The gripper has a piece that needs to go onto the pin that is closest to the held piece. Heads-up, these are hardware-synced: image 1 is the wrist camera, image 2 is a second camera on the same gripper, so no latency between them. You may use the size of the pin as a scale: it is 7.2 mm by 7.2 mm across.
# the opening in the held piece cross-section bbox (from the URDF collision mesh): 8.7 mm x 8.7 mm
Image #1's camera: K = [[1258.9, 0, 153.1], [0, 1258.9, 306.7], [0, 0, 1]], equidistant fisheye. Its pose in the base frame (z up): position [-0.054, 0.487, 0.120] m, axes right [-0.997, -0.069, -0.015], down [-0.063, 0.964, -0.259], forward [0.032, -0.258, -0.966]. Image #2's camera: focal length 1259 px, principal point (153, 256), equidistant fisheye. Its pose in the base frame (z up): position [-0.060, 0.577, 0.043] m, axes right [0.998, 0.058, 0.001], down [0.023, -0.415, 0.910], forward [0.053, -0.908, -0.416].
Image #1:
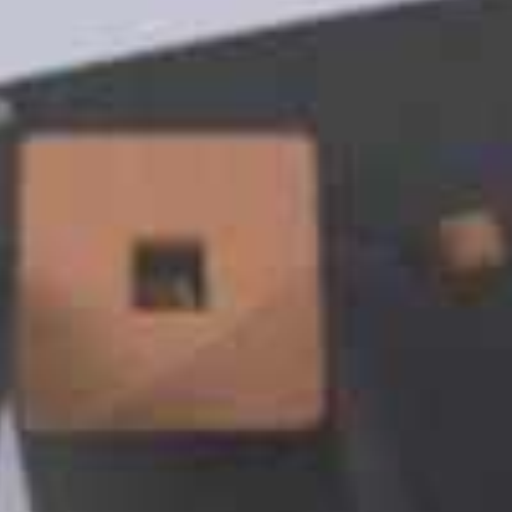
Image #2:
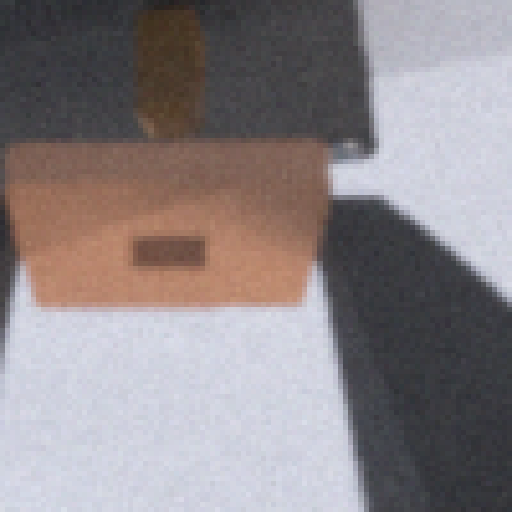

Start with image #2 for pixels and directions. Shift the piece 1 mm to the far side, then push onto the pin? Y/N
No. Turn the piece 13° counterclockwise, as seen from its tail end. Then make that move, and slide it straight on.
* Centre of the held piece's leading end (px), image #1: (168, 286)
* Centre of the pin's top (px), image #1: (165, 305)
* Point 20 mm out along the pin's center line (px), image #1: (165, 258)
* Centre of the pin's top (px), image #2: (171, 128)
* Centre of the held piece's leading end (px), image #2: (168, 214)
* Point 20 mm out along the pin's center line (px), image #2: (172, 280)
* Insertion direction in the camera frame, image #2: [0.00, -0.91, 0.42]
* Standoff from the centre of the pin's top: 12 mm
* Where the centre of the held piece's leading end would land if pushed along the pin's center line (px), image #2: (167, 125)
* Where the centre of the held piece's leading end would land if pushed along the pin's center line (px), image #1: (169, 312)
